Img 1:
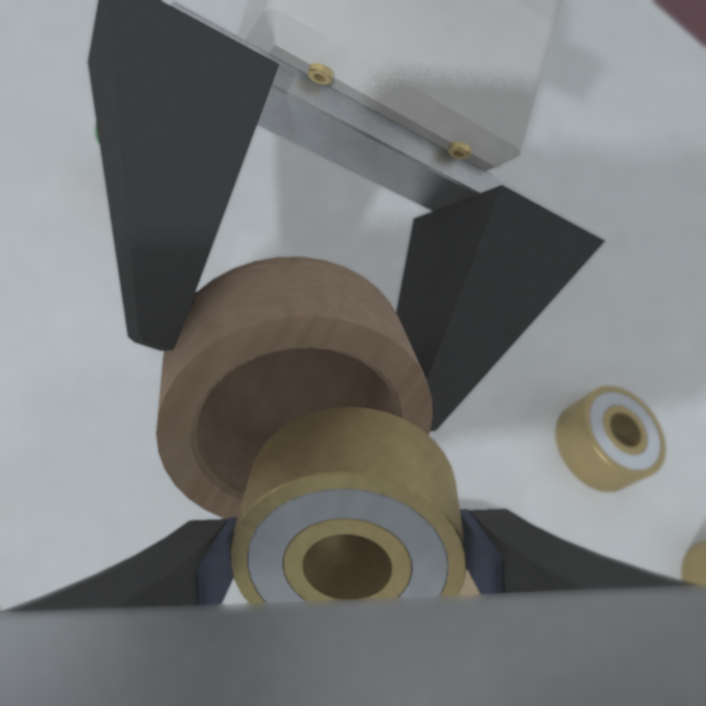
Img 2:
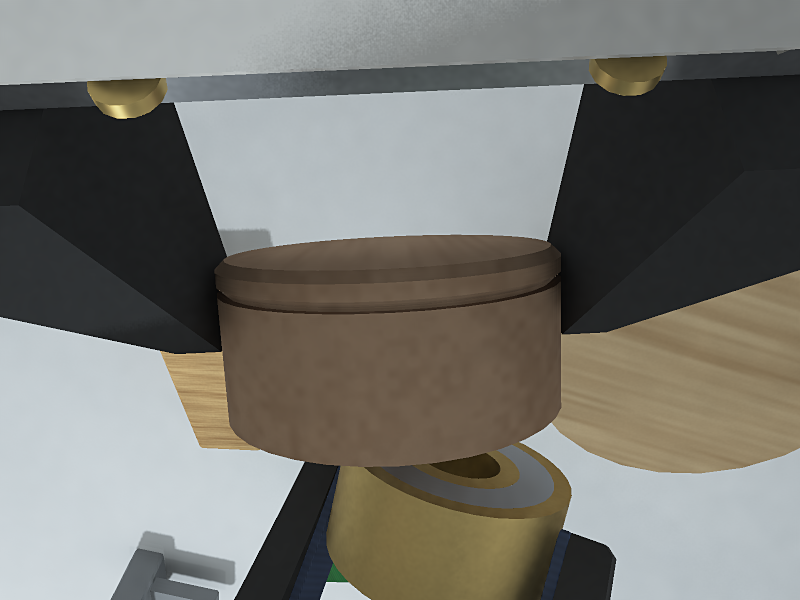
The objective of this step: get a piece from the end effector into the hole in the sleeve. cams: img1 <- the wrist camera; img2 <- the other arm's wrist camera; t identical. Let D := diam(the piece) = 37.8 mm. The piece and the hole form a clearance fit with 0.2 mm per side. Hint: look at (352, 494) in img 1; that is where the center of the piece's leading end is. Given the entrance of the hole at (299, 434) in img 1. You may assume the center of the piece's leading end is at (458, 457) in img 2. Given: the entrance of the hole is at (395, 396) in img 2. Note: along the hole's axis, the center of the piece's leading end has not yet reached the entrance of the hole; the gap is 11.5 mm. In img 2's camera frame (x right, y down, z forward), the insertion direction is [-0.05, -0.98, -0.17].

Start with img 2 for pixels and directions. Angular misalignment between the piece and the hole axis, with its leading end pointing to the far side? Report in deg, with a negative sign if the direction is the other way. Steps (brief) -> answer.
Leading end at (458, 457)
10 mm back along its center line: (444, 512)
If it were straight, that would be at (459, 513)
The difference has a component of 0.4 px to the near side
At about 2.99 px/mm, that's 0.4 / 2.99 = 0.1 mm
Its tail end leans asin(0.1 / 10) = 1° that way, so its leading end points to the far side
=> 1
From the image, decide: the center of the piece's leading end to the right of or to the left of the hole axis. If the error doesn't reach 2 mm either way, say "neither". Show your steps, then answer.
Leading end at (458, 457), hole at (395, 396)
Gap along the axis ≈ 11.5 mm
Pushed straight in, it lands at (456, 391)
Its miss has a component of 61.2 px right
Scale that way ≈ 6.16 px/mm
Offset = 61.2 / 6.16 = 9.9 mm
=> right
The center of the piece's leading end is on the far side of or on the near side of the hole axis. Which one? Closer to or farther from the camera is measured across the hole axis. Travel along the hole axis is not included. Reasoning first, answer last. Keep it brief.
Img 2: leading end at (458, 457), hole at (395, 396)
Img 1: leading end at (352, 494), hole at (299, 434)
Let g be the gap along the axis, d the offset away from img 2's camera, and s the offset to the right in img 2
s ≈ 9.9 mm
In img 2 it looks 10.6 mm out along the axis: 0.95 g - 0.32 d + 0.02 s = 10.6
In img 1 it looks 12.5 mm out along the axis: 0.67 g + 0.64 d + 0.38 s = 12.5
Solving: g = 11.5 mm, d = 1.6 mm
=> far side
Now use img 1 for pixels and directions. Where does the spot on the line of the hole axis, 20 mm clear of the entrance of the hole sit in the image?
(312, 513)
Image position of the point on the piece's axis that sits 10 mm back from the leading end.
(349, 533)
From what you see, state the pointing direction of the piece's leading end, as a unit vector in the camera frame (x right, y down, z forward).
[0.04, -0.47, 0.88]
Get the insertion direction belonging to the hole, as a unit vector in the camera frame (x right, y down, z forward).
[-0.18, -0.57, 0.80]
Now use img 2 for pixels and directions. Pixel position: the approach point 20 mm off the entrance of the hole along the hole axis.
(400, 511)
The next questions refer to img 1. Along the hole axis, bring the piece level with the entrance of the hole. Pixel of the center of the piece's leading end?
(342, 451)
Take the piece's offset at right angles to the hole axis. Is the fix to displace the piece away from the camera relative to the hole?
No
